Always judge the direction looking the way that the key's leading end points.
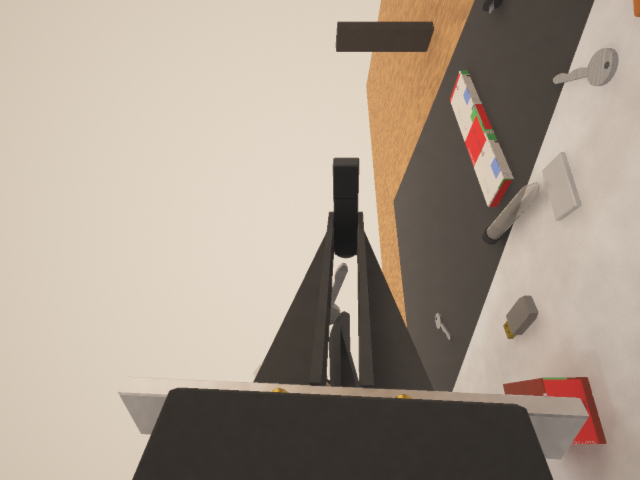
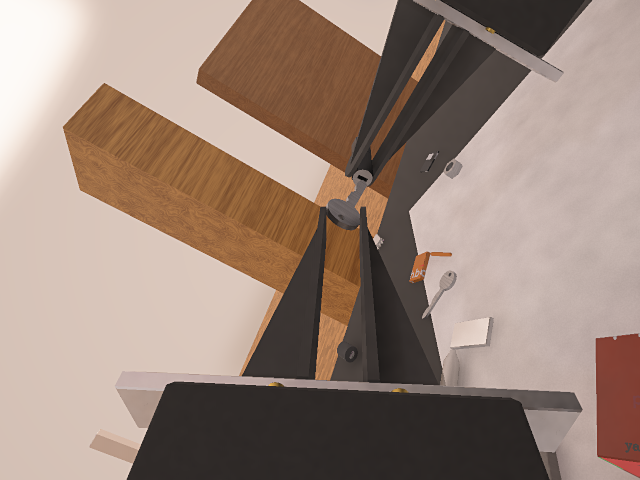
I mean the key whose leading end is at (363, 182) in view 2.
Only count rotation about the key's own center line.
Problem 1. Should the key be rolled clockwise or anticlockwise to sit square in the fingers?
anticlockwise
